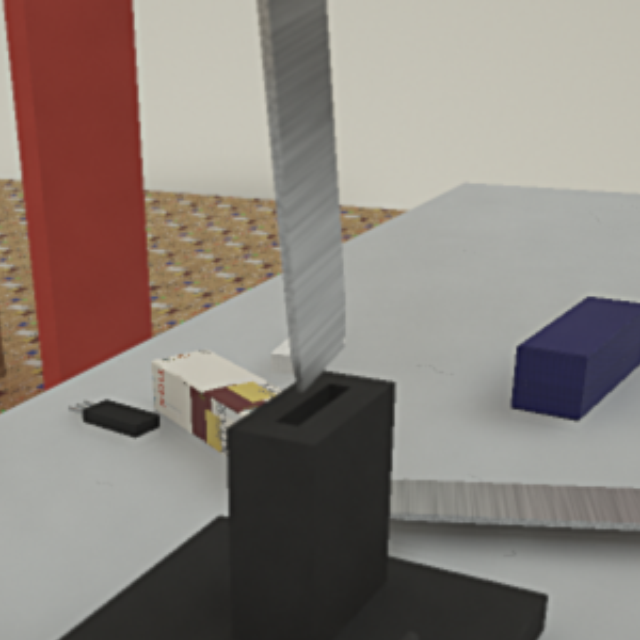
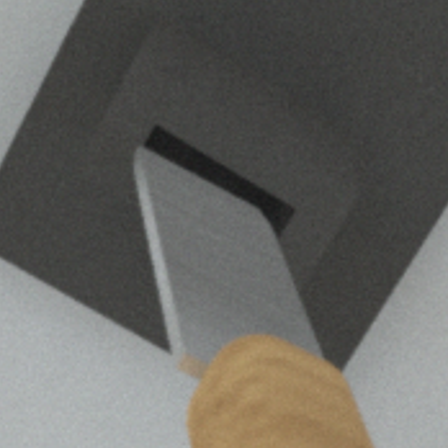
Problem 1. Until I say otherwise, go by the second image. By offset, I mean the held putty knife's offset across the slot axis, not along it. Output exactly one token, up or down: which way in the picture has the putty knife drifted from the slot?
up
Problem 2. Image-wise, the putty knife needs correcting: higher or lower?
Lower
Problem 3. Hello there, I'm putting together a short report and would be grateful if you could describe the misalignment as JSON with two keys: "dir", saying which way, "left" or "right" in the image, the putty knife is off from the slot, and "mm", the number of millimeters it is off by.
{"dir": "left", "mm": 2.5}
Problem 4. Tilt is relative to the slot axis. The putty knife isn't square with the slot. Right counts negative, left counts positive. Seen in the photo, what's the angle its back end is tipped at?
-9°
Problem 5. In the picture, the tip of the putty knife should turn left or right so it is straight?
right
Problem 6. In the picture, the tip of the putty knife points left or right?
left
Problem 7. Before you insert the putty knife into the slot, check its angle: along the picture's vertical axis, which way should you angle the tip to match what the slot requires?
Down
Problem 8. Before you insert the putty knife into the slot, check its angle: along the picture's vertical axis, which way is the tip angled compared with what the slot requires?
Up
